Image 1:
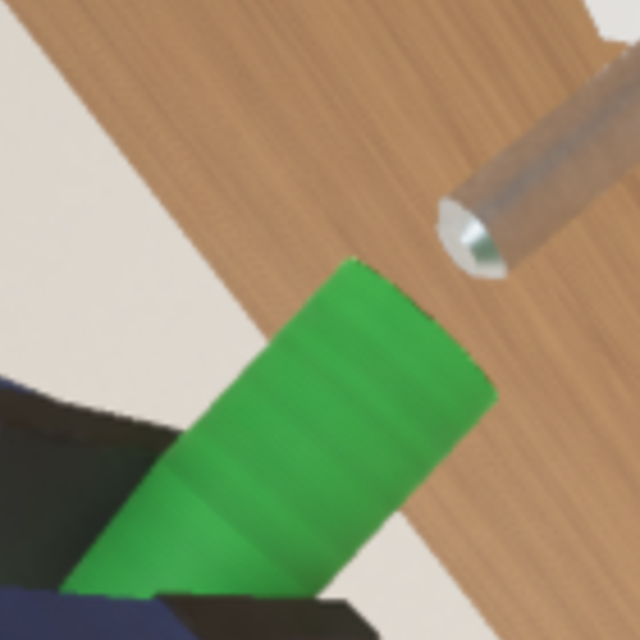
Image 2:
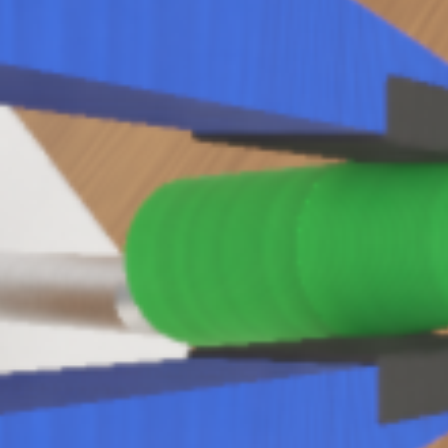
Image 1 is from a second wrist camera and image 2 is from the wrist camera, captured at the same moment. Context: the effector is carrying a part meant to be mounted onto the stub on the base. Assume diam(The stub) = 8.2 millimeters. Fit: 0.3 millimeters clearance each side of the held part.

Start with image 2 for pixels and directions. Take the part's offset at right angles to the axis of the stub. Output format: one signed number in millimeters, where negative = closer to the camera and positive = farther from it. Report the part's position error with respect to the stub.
-1.0
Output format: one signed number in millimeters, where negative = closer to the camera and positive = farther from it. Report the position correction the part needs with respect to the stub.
1.0
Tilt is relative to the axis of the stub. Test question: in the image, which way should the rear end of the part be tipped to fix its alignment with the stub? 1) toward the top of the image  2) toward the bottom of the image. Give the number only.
2
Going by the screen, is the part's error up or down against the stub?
The error is up on the screen.
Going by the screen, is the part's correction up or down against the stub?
The correction is down on the screen.
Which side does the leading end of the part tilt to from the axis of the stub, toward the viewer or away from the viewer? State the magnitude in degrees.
10° toward
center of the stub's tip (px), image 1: [458, 250]
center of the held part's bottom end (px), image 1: [424, 328]
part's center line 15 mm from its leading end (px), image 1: [298, 465]
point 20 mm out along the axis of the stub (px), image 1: [273, 402]
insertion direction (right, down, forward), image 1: [0.71, -0.66, 0.24]
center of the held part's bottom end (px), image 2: [194, 261]
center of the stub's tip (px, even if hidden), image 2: [162, 296]
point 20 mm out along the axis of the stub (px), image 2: [278, 304]
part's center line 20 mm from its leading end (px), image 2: [348, 251]
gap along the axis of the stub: 7.1 mm
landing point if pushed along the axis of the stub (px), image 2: [155, 260]
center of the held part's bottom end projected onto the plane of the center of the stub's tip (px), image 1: [488, 275]
